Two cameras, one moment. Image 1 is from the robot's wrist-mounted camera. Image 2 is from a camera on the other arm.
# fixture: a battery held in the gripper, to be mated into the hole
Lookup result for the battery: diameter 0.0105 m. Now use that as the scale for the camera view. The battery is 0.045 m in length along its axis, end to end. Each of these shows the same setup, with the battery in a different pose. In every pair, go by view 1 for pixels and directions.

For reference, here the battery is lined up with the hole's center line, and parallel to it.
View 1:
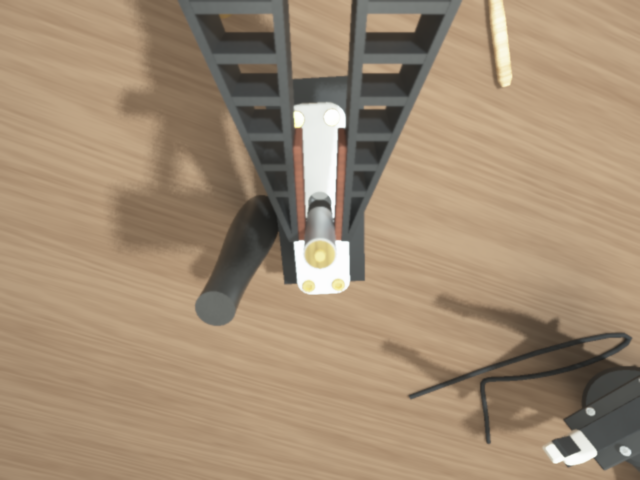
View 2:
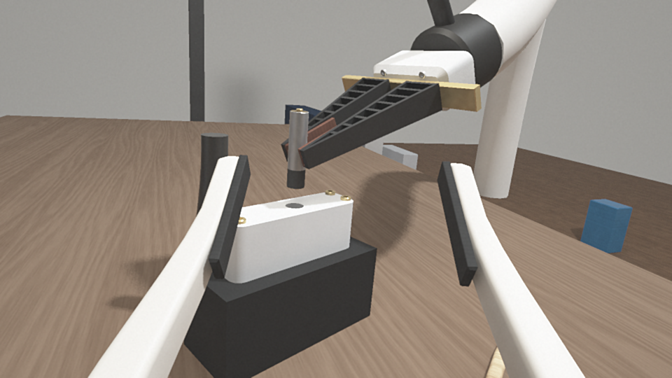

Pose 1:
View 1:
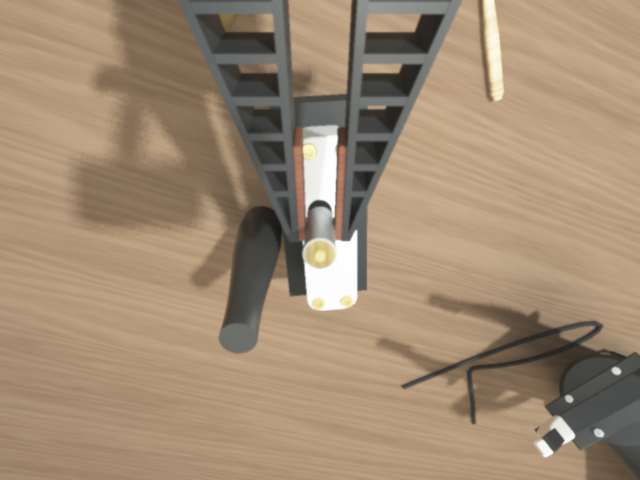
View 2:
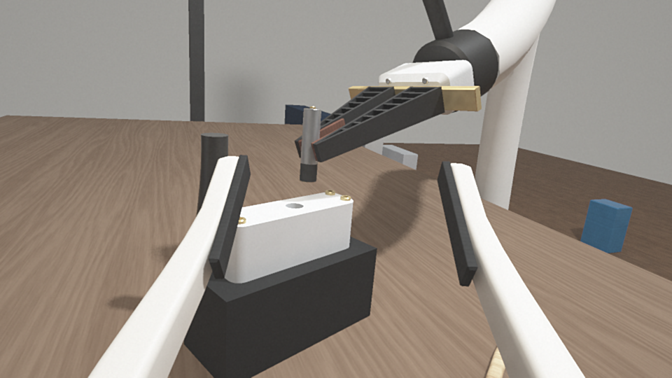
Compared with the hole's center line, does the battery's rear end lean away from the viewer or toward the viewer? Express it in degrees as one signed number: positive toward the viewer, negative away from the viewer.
4

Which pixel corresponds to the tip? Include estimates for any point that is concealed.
[320, 211]

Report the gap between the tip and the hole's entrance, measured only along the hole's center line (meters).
0.012 m
